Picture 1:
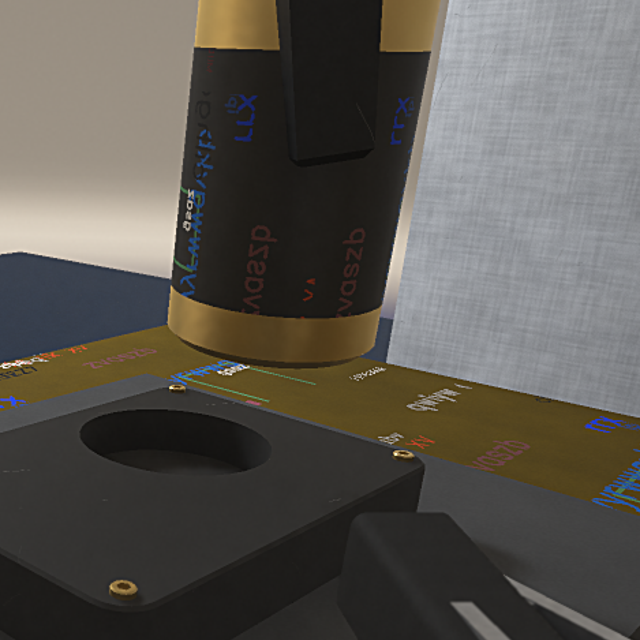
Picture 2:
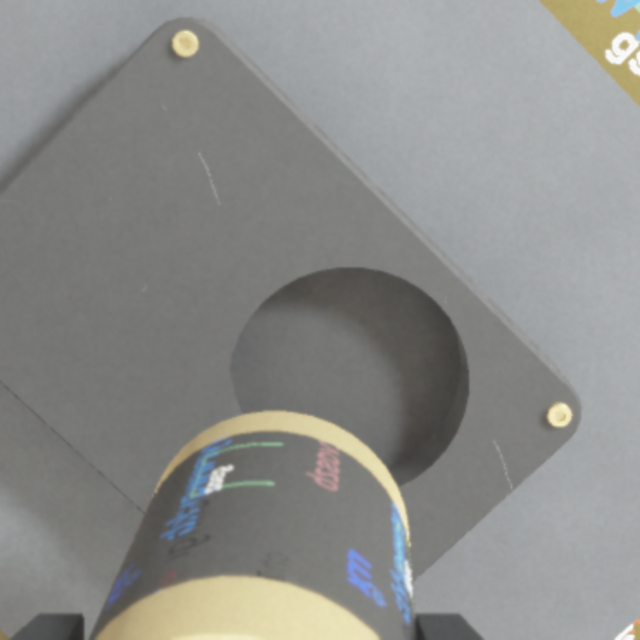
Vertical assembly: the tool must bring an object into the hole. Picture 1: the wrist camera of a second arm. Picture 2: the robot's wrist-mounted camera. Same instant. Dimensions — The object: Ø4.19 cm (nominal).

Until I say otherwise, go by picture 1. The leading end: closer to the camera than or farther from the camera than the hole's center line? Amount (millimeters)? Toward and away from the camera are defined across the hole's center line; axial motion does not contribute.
10 mm closer
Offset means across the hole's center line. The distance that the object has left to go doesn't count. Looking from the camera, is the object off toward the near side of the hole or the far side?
Near side
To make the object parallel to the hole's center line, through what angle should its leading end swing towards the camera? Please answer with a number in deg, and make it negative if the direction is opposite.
4
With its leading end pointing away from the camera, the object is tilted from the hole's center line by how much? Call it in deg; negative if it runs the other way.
4
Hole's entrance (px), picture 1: x=173, y=439
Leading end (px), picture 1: x=267, y=338
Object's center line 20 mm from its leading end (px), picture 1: x=280, y=244
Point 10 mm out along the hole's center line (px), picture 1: x=177, y=399
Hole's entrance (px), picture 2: x=349, y=384
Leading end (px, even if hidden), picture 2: x=278, y=530
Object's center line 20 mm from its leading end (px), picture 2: x=268, y=589
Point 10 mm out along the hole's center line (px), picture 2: x=352, y=402
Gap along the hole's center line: 28 mm
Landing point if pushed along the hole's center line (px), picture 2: x=279, y=463
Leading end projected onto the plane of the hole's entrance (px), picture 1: x=251, y=462
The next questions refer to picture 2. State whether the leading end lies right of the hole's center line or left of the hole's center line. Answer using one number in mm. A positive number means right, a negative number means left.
-14
